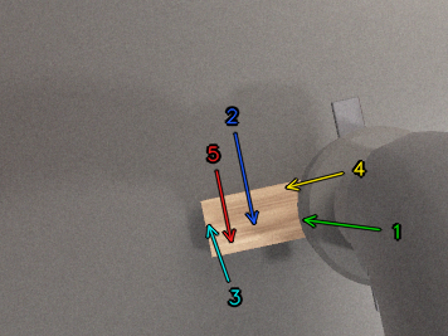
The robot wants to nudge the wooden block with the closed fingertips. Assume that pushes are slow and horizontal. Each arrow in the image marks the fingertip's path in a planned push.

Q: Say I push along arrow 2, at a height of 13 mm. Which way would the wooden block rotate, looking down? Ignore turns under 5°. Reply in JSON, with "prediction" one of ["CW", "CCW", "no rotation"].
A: {"prediction": "CCW"}
